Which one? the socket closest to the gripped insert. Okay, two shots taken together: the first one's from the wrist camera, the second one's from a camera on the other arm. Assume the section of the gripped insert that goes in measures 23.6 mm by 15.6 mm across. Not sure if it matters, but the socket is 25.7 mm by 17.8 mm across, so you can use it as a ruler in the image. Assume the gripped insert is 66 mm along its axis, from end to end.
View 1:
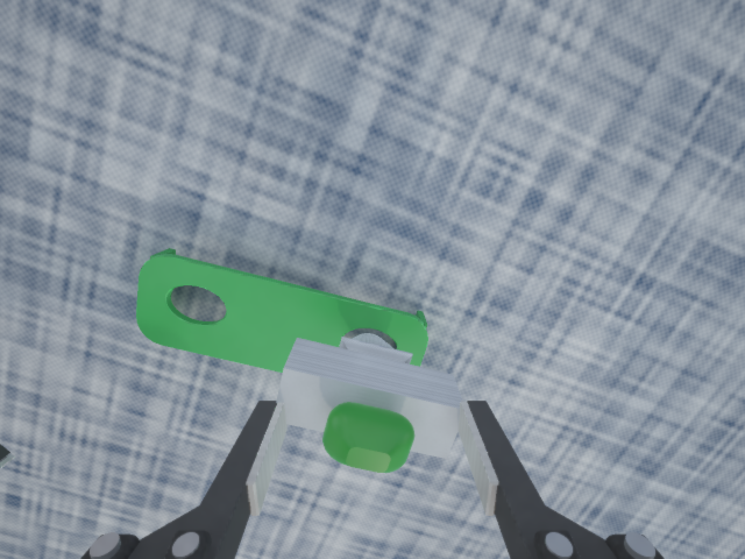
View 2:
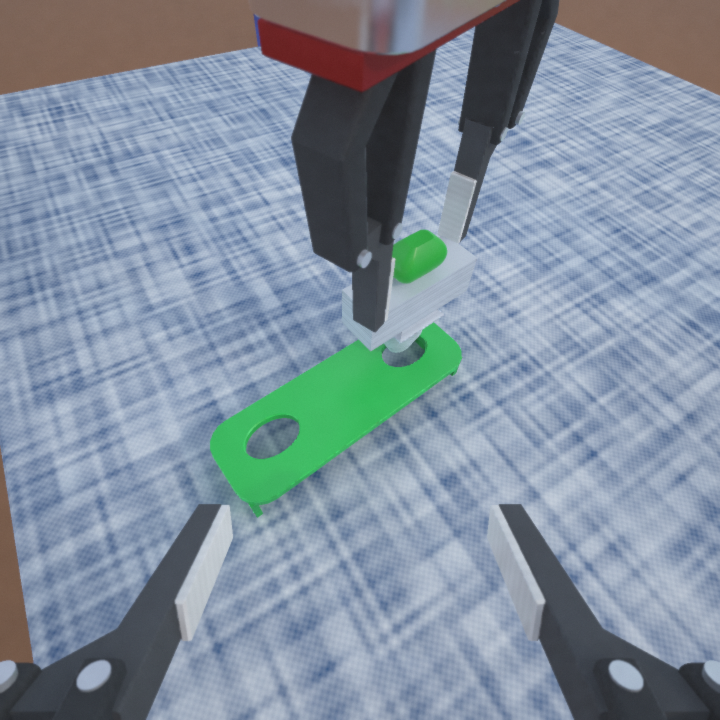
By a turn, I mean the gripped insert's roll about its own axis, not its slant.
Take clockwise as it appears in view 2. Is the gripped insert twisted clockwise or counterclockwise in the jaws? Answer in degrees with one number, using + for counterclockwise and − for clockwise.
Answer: -15
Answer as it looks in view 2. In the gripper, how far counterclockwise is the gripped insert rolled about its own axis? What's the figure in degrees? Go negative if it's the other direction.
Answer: -15
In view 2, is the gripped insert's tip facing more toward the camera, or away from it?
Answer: away
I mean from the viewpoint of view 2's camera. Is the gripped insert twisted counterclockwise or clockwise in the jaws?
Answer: clockwise
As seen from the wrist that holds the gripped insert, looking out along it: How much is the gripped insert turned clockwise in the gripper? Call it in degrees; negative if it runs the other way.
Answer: 15
